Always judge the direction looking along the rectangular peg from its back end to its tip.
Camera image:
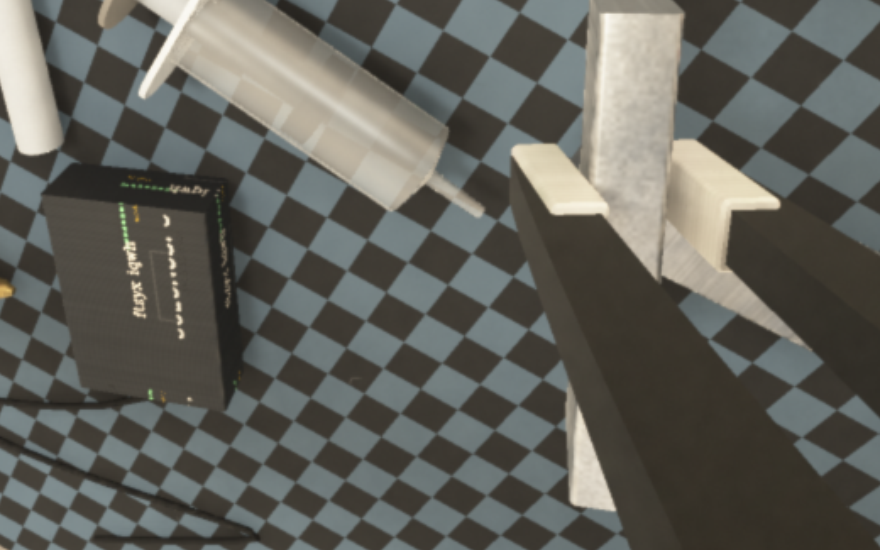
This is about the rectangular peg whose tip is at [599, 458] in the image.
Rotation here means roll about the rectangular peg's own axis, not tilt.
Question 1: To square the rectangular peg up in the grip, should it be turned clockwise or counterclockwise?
Counterclockwise
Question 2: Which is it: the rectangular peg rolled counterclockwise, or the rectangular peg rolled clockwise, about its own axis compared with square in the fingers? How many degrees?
Clockwise, 13 deg
